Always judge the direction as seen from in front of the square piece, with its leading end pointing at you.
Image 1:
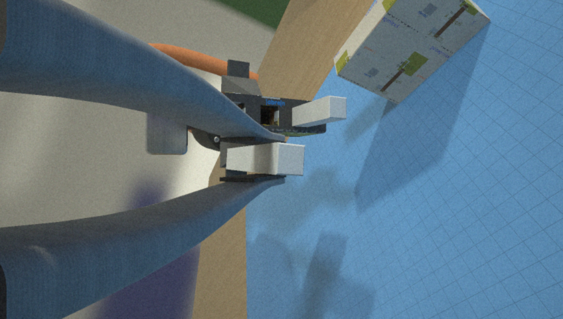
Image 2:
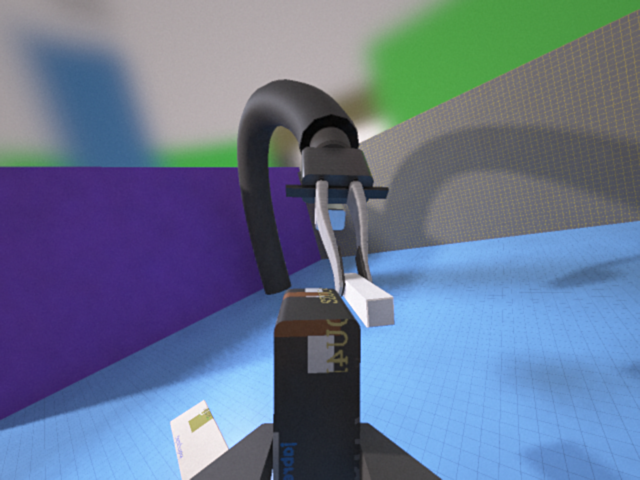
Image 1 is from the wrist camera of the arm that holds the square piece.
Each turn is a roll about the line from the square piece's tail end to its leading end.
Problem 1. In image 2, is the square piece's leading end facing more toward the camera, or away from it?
toward
